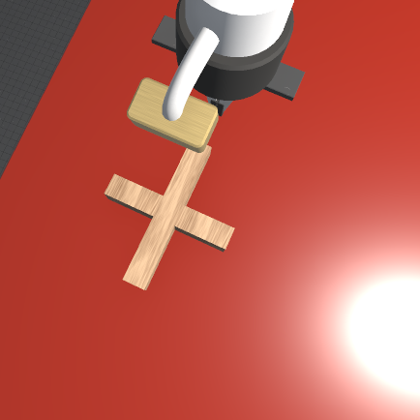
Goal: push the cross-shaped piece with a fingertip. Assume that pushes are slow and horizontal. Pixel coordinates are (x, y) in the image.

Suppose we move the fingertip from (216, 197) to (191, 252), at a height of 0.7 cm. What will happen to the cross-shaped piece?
It slides, and turns clockwise by about 30° (seen from above).
